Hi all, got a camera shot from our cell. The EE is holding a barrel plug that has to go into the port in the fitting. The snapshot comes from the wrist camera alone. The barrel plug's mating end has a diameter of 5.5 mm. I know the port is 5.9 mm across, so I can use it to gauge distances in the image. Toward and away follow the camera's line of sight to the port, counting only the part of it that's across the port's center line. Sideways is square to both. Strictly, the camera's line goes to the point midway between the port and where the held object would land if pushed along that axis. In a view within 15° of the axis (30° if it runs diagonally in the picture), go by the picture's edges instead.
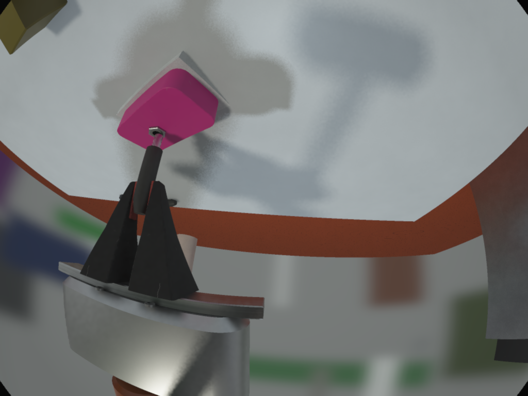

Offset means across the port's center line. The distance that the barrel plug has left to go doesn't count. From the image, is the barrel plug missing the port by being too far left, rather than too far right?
No
